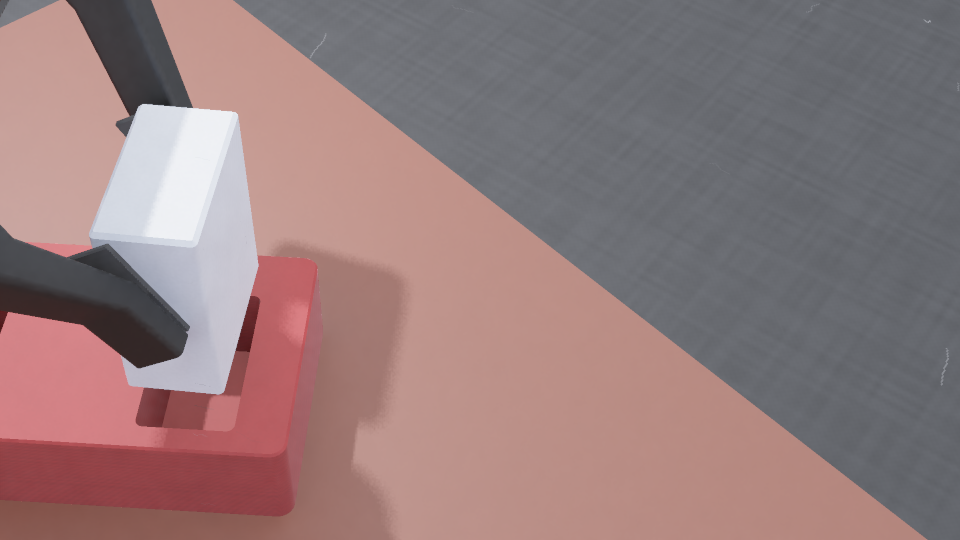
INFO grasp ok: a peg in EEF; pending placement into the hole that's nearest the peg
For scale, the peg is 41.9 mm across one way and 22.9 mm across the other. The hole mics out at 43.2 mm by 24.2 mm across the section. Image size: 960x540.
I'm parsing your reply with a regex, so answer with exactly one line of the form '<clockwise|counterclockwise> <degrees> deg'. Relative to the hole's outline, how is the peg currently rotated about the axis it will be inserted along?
clockwise 2.6 deg

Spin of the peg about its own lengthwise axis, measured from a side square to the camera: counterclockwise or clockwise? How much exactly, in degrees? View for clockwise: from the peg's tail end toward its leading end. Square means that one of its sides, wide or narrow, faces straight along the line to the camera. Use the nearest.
clockwise, 21.5°

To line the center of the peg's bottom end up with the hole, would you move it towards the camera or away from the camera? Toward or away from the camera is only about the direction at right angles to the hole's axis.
away

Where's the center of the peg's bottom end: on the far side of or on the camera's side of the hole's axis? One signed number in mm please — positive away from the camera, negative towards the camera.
-1

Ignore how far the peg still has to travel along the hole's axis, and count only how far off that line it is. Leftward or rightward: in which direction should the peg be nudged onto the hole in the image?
Leftward
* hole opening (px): [200, 358]
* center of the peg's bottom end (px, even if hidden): [196, 324]
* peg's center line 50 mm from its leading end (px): [167, 177]
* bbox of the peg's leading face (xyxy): [132, 260, 255, 393]
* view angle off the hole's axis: 39.0°

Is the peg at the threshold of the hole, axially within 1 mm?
no
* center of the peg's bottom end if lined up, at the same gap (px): [192, 322]
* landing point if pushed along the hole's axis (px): [203, 360]
